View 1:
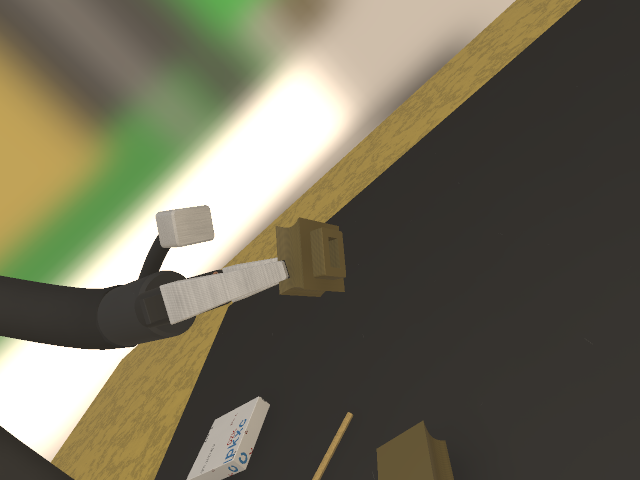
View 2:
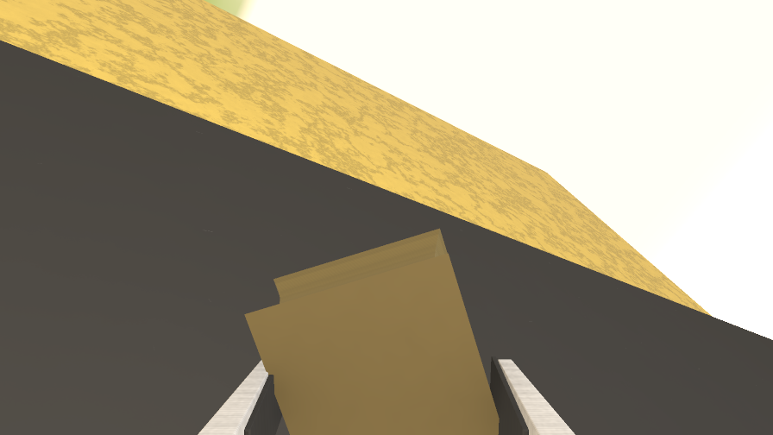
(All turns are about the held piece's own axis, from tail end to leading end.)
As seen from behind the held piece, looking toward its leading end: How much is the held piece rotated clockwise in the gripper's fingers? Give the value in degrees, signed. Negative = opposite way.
-18
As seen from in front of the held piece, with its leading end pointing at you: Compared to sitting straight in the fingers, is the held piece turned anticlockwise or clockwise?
clockwise
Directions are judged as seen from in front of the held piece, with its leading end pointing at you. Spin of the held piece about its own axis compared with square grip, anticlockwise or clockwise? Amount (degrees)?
clockwise, 18 degrees
